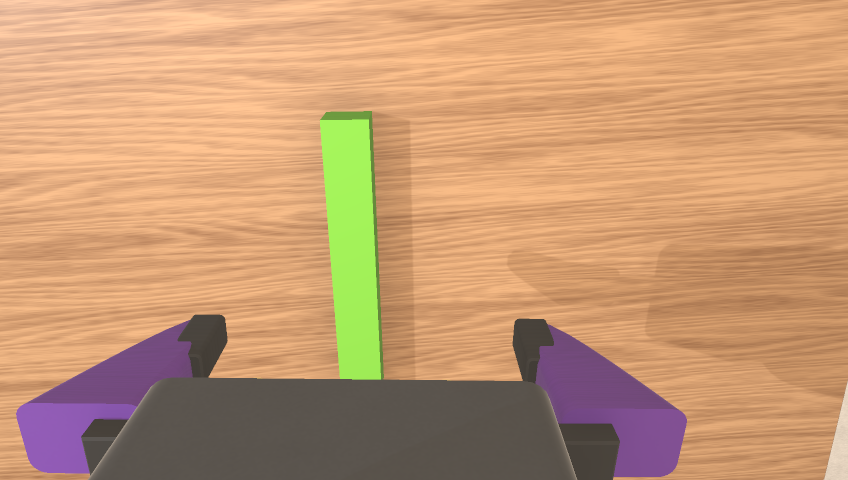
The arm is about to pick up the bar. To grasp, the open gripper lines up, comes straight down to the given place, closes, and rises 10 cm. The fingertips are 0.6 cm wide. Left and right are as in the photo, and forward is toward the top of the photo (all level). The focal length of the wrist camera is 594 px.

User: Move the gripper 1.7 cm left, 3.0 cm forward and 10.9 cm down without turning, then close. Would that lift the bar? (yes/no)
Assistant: yes

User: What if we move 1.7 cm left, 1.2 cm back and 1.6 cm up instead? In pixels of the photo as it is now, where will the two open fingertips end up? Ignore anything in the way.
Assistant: (143, 405) and (451, 408)

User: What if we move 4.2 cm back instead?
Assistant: (244, 454) and (505, 456)
